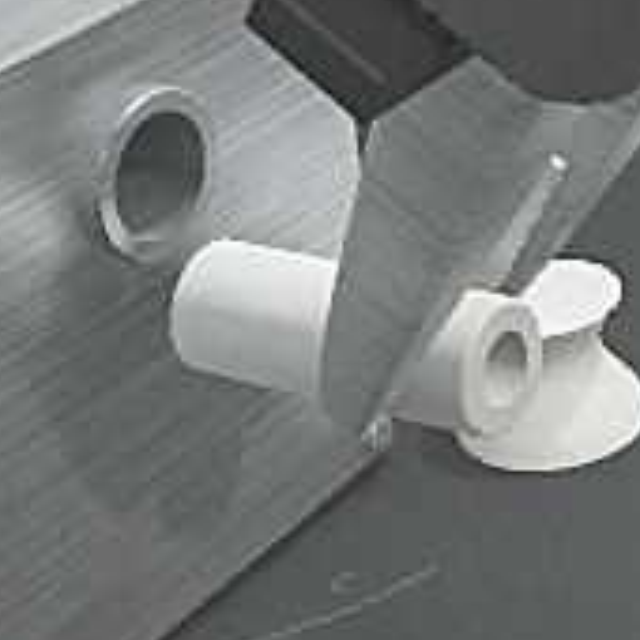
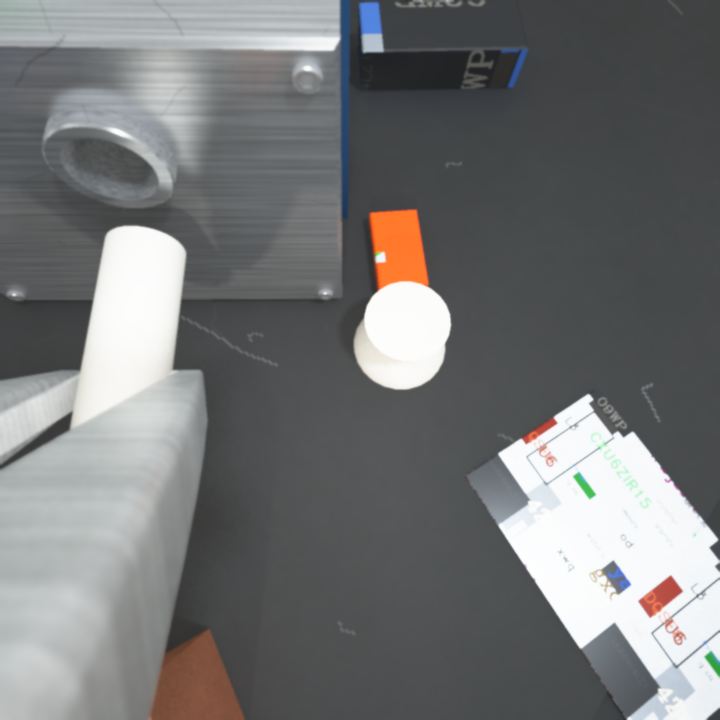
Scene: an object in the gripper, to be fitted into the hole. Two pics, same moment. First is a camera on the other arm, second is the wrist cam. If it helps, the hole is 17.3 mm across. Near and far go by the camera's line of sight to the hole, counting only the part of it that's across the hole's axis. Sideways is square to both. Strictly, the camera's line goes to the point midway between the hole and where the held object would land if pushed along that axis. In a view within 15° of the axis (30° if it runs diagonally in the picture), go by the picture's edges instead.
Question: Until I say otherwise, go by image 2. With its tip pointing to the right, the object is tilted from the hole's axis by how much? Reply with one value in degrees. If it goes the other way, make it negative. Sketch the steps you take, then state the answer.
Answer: Tip at [146, 248]
30 mm back along its center line: [128, 372]
If it were straight, that would be at [129, 372]
The difference has a component of 1.3 px to the left
At about 5.29 px/mm, that's 1.3 / 5.29 = 0.2 mm
Its rear end leans asin(0.2 / 30) = 0° that way
=> 0
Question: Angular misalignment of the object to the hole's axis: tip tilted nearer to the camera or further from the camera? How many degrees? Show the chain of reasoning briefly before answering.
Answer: If it were straight, the object would be seen about 60° from end-on
It's seen about 60° from end-on
Its rear end leans 60 - 60 = 0°
=> 0°
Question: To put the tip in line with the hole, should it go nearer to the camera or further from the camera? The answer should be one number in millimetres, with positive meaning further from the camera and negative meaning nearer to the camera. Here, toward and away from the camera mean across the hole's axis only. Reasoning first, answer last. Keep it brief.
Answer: Image 2: tip at [146, 248], hole at [111, 172]
Image 1: tip at [215, 304], hole at [161, 175]
Let g be the gap along the axis, d the offset away from image 2's camera, and s the offset to the right in image 2
s ≈ 8.7 mm
In image 2 it looks 13.9 mm out along the axis: 0.81 g + 0.59 d - 0.03 s = 13.9
In image 1 it looks 14.9 mm across the axis (down is positive): 1.0 d - 0.06 s = 14.9
Solving: g = 6.2 mm, d = 15.4 mm
=> -15.4
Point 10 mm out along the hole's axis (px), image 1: [218, 187]
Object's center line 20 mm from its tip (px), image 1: [332, 330]
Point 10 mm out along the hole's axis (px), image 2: [104, 215]
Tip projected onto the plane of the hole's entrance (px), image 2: [150, 225]
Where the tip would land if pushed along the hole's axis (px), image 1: [180, 296]
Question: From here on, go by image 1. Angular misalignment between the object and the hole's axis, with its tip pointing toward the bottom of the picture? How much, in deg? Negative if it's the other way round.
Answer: 0
